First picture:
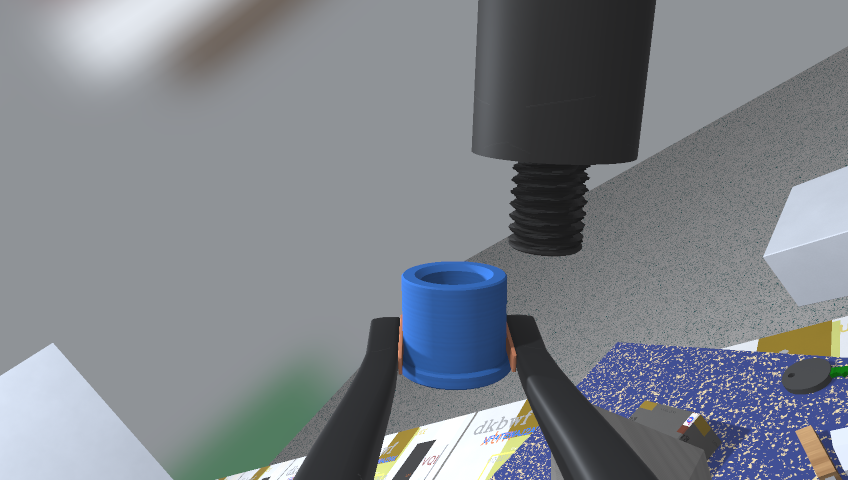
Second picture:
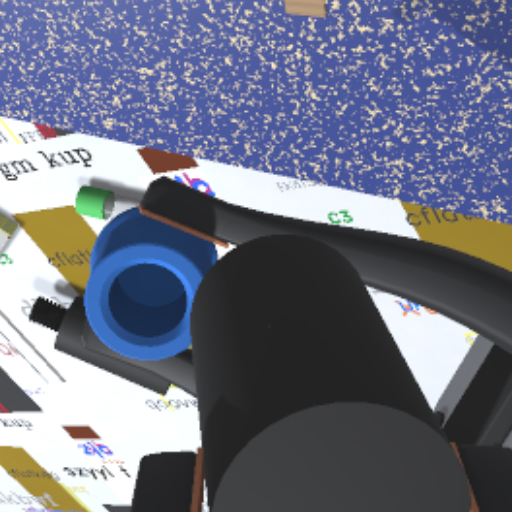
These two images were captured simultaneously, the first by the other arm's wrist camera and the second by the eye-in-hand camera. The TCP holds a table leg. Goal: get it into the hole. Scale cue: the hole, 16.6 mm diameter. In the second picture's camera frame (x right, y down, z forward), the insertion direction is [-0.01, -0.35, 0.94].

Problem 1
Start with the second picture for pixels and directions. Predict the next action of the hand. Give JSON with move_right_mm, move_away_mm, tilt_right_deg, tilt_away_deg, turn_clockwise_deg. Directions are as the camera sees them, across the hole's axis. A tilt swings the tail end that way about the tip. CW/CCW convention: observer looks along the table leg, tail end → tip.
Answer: {"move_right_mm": -24.3, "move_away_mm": 10.0, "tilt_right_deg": -4, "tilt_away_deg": 0, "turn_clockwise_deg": 0}
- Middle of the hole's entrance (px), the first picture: (453, 273)
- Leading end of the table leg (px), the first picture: (544, 246)
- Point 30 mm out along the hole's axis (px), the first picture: (453, 151)
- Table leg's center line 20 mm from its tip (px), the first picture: (552, 151)
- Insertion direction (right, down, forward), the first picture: [0.02, 0.98, 0.21]
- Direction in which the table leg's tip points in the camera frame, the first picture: [-0.02, 0.96, 0.27]
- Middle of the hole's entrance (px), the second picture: (147, 303)
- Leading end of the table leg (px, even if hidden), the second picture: (269, 284)
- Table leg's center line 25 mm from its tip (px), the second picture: (284, 332)
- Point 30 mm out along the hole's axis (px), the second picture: (134, 361)
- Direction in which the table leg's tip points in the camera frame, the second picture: [-0.08, -0.35, 0.94]
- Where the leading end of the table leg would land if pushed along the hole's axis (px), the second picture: (267, 266)
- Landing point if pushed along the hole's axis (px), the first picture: (543, 295)
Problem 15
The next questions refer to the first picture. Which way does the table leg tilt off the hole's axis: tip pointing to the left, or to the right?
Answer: Left
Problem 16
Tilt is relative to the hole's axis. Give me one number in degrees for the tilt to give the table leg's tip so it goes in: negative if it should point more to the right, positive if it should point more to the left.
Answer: -2.5°
